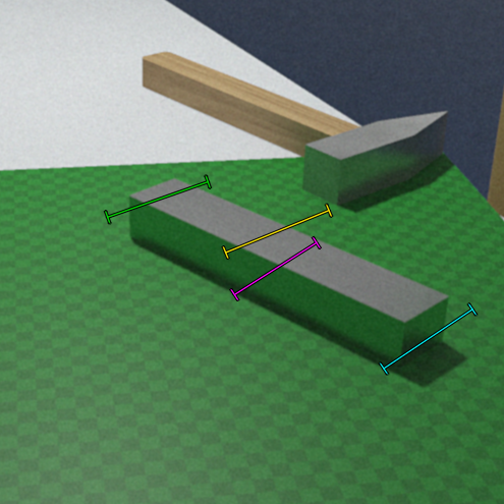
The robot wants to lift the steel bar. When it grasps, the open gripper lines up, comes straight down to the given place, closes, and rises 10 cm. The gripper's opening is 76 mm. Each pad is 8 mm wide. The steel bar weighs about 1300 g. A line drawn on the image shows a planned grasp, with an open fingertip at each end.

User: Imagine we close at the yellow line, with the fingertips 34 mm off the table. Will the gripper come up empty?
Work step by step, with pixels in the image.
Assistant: Open fingertips: (225, 252) and (328, 210)
Way in: clear.
Between the pads: nothing. They close 8 mm short of it.
Answer: Yes.
